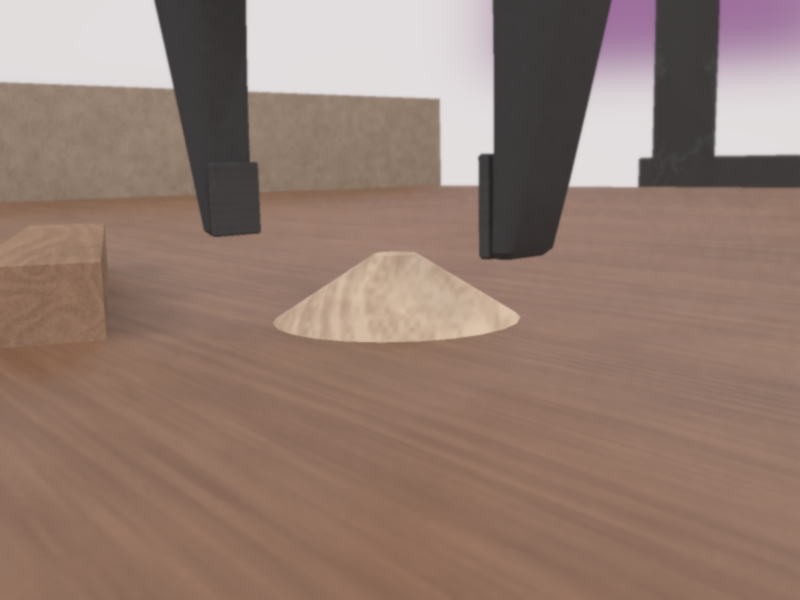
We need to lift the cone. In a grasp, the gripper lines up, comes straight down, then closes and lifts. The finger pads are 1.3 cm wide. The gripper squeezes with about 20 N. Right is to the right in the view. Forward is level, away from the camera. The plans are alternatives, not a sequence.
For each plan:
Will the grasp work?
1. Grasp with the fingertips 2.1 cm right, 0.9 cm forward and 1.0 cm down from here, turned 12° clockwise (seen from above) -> No.
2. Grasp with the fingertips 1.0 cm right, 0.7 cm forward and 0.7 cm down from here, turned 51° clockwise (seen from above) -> No.
